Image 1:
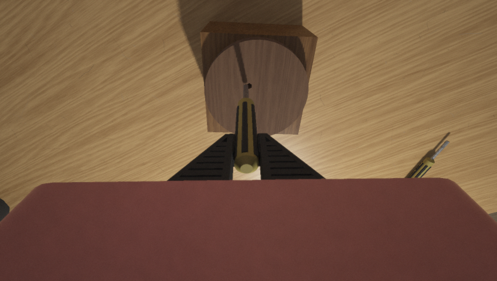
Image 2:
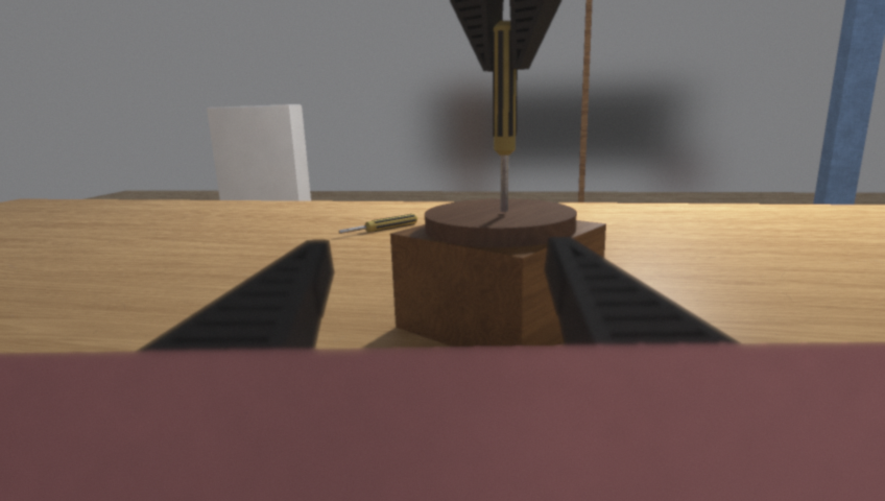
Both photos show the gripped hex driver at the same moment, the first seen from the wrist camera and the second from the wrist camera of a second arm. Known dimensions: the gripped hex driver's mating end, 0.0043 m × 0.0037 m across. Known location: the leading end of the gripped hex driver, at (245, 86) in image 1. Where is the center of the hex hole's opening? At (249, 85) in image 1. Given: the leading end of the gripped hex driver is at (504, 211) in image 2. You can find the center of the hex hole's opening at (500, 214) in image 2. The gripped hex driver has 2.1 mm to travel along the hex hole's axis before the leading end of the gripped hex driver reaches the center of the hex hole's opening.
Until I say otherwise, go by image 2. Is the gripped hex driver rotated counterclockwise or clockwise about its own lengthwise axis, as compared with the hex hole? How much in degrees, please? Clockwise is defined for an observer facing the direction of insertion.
Unclear from this view: probably between 13° clockwise and 34° counterclockwise. A closer look or another angle would help.
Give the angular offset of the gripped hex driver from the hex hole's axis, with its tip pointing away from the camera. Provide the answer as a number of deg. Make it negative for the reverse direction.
0
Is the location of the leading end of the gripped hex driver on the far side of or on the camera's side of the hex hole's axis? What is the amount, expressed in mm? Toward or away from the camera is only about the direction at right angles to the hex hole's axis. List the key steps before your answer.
Image 2: tip at (504, 211), hex hole at (500, 214)
Image 1: tip at (245, 86), hex hole at (249, 85)
Let g be the gap along the axis, d the offset away from image 2's camera, and s the offset to the right in image 2
s ≈ 2.0 mm
In image 2 it looks 1.7 mm out along the axis: 0.98 g + 0.2 d = 1.7
In image 1 it looks 0.2 mm out along the axis: 0.37 g + 0.8 d + 0.47 s = 0.2
Solving: g = 2.1 mm, d = -1.9 mm
So: camera's side, 1.9 mm
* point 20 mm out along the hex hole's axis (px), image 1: (249, 96)
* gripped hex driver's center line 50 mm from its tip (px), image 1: (246, 116)
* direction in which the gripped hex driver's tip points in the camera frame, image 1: [-0.01, -0.58, 0.81]
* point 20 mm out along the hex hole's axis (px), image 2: (500, 179)
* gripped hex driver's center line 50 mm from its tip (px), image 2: (504, 119)
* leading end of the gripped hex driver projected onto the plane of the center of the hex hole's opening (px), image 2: (504, 215)
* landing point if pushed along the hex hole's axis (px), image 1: (245, 85)
